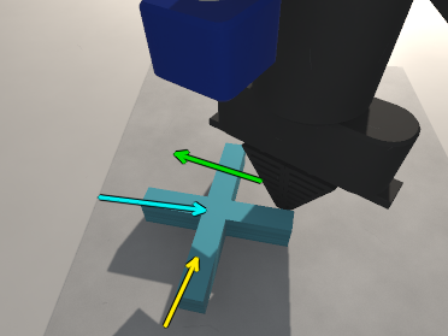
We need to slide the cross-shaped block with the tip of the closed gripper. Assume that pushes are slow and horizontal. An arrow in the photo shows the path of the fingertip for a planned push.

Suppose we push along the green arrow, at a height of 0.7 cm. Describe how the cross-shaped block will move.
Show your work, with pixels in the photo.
The push goes from (260, 180) to (176, 154).
In the photo, it goes mostly left.
The center of mass is at (216, 216).
The push's line passes above the center of mass.
Pushing left, above the center of mass, turns it counterclockwise.
Answer: It slides, and turns counterclockwise by about 40° (seen from above).
